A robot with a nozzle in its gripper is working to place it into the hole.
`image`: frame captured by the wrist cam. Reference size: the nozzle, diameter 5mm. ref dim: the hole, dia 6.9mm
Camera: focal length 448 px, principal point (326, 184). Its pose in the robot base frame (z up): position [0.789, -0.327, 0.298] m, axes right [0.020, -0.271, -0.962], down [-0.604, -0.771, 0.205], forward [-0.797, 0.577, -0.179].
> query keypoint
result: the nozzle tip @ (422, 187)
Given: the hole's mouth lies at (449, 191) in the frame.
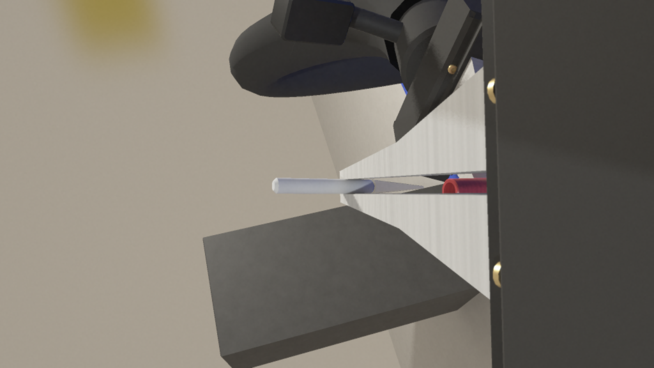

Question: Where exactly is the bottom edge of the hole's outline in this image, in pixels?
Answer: (449, 200)
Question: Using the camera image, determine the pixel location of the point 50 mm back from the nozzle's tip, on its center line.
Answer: (296, 185)
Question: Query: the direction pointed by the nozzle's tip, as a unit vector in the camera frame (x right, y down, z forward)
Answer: [0.92, 0.01, 0.40]
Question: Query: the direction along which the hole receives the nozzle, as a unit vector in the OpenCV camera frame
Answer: [0.92, -0.02, 0.40]
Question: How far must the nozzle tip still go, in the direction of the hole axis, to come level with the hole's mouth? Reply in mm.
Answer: 12.3 mm
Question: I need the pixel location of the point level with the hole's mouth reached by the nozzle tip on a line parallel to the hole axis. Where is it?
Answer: (449, 186)
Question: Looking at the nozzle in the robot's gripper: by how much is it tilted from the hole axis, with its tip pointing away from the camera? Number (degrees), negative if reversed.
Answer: 0
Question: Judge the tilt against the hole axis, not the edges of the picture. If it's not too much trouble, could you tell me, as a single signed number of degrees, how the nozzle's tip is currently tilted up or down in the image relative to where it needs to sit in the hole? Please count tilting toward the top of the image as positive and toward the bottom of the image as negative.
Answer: -2°
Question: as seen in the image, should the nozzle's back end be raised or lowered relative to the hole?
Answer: it should be lowered.
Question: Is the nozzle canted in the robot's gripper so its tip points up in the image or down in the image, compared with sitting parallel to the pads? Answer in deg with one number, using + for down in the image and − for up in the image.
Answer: 2
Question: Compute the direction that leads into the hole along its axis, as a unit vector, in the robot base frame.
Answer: [-0.29, 0.00, -0.96]
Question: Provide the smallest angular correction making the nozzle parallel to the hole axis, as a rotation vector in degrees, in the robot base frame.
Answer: [1, -1, 0]
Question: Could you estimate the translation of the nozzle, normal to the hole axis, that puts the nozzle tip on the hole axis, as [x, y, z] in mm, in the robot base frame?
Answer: [-1.2, -1.3, 0.4]
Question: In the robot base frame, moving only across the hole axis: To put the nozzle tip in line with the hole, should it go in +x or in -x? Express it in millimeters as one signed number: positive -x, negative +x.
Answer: 1.2
